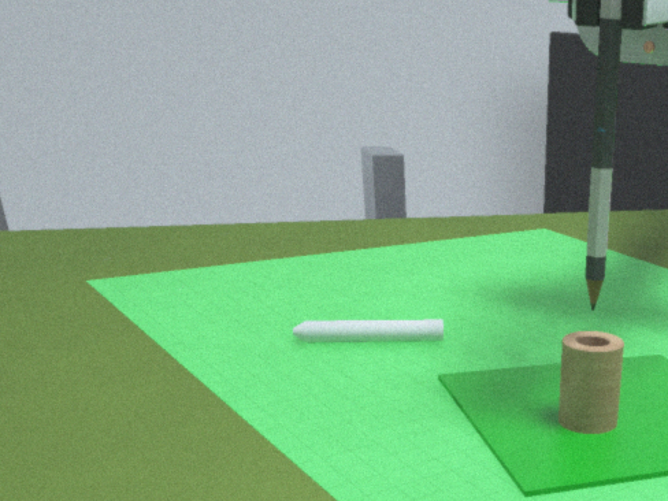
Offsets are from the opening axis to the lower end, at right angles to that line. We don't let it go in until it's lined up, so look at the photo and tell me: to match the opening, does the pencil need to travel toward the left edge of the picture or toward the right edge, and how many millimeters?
Toward the right edge, 0.9 mm
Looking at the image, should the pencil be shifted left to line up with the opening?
No
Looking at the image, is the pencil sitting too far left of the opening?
Yes
